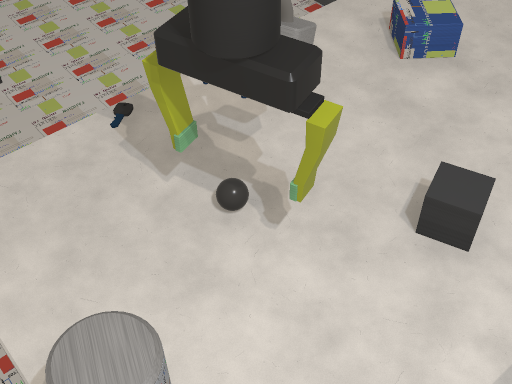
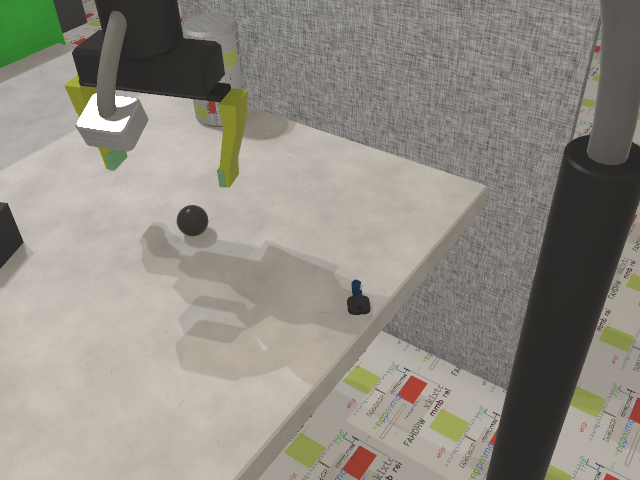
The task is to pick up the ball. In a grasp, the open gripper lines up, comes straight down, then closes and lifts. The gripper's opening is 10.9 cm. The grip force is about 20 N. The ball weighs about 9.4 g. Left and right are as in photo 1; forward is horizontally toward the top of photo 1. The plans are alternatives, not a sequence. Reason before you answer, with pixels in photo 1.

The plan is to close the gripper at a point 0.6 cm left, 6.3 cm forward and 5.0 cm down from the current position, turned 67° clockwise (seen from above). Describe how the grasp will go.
Open fingertips: [228, 198] and [246, 124]
Their height above the table: 1.6 cm
Way in: a finger hits the ball at [229, 189].
Answer: A finger hits the ball on the way in.

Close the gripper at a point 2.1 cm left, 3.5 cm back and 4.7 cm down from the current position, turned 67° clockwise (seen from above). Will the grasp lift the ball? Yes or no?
Open fingertips: [205, 282] and [228, 188]
Their height above the table: 2.0 cm
Way in: a finger hits the ball at [232, 180].
Answer: No
